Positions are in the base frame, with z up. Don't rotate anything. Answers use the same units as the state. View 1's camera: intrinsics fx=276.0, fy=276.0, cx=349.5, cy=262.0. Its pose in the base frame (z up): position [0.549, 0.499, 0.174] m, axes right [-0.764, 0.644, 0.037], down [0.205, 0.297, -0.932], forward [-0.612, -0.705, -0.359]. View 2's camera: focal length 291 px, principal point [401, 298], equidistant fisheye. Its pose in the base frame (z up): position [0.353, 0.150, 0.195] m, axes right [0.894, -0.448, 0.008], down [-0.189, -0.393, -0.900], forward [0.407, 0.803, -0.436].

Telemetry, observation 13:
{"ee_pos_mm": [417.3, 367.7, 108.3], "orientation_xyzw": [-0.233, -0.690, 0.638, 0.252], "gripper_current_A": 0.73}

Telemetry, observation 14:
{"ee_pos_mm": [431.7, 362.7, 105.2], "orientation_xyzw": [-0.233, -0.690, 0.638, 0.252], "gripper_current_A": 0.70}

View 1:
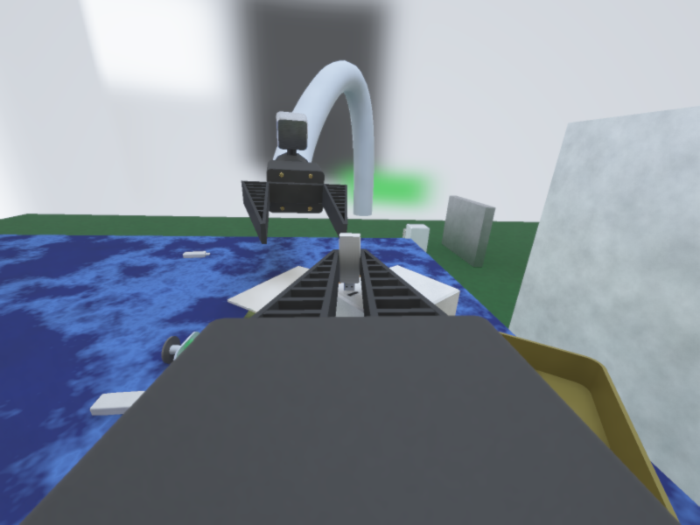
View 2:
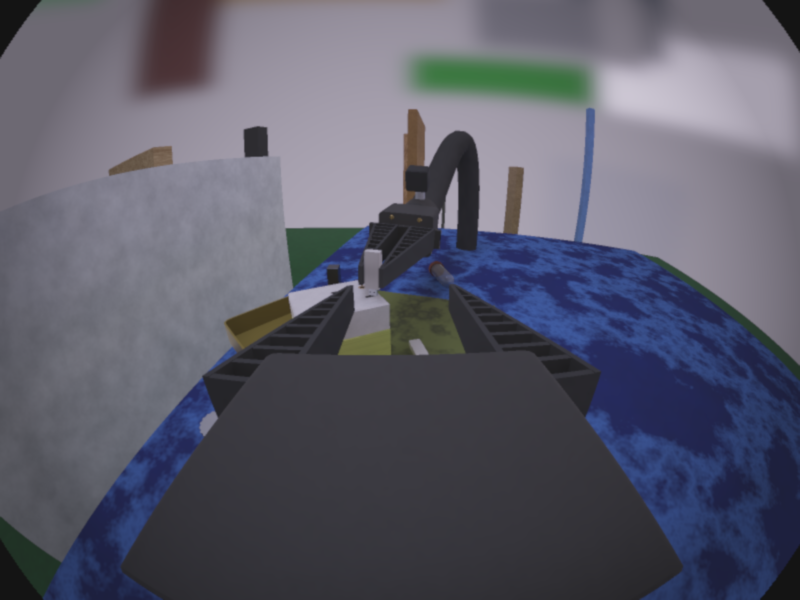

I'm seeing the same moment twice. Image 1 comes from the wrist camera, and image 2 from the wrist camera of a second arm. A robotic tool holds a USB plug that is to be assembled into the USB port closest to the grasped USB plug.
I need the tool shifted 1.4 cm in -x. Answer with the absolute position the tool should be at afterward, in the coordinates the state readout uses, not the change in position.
[417.7, 362.7, 105.2]
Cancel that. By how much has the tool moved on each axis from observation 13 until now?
[14.4, -5.0, -3.1]
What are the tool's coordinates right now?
[431.7, 362.7, 105.2]
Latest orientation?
[-0.233, -0.690, 0.638, 0.252]
